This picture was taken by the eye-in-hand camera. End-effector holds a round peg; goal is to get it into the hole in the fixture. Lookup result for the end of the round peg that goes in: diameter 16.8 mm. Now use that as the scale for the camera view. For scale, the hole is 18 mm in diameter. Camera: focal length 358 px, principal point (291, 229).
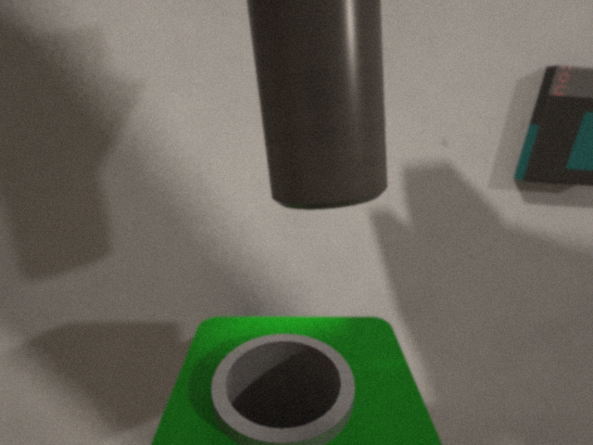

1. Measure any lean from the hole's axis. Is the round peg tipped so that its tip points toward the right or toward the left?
Its tip points toward the right.

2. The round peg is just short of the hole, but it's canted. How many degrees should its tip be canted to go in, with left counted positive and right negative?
+7°

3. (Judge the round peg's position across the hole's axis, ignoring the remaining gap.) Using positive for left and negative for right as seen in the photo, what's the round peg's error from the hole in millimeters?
-6.5 mm

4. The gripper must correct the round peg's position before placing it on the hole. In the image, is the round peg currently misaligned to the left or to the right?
To the right

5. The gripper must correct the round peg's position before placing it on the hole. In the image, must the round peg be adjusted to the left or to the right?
To the left

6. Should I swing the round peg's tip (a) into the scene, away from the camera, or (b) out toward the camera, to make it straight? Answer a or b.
a

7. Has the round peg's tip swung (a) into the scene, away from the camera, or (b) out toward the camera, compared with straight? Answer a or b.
b

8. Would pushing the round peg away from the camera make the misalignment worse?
Yes

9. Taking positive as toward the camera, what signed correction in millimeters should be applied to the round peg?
+7.0 mm
